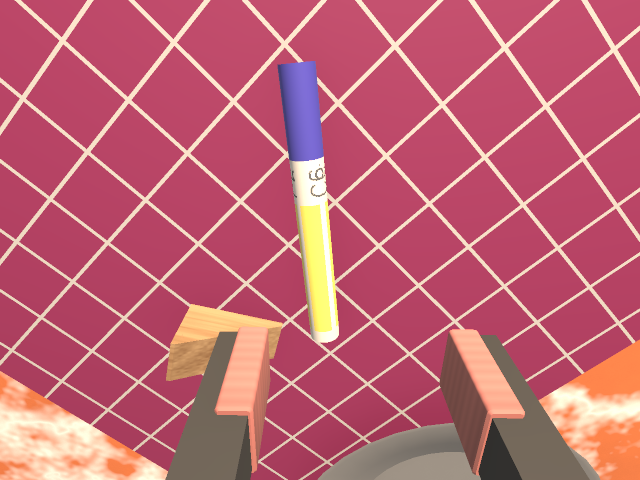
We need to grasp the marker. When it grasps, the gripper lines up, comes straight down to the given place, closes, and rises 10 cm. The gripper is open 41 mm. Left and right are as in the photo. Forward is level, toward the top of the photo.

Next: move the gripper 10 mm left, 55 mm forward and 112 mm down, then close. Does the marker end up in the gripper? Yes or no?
Yes

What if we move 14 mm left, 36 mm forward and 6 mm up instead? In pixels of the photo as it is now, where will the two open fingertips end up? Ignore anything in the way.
[179, 221] and [399, 225]

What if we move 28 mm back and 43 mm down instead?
[286, 336] and [399, 337]

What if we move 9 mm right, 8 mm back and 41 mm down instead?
[310, 291] and [430, 293]
